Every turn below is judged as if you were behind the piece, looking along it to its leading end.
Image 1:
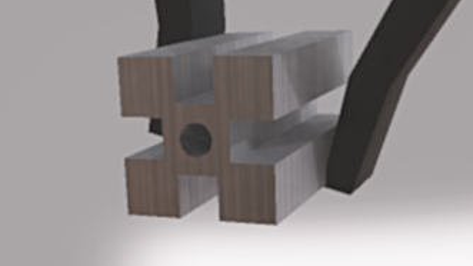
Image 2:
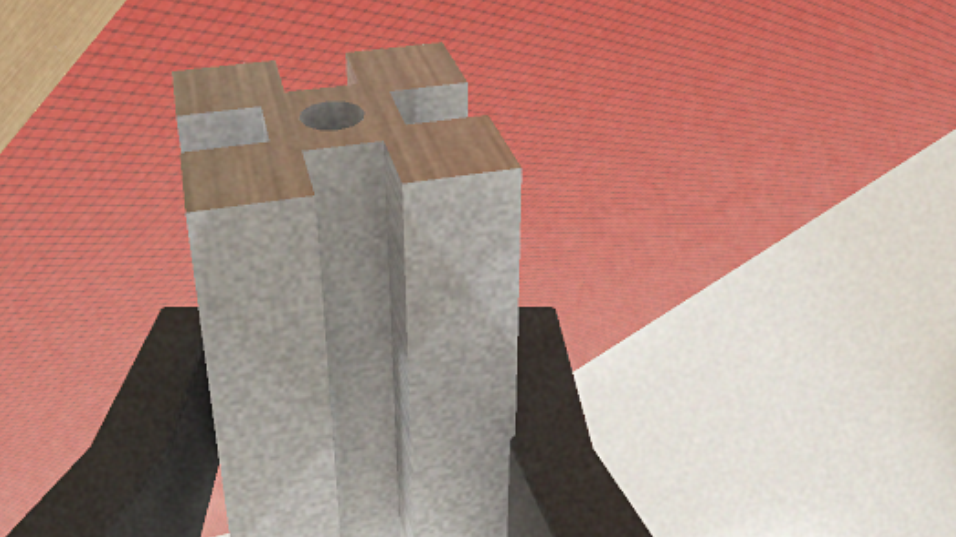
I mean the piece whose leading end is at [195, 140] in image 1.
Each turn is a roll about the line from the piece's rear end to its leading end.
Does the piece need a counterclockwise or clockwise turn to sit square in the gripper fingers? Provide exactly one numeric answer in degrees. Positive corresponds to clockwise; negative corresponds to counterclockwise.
-14
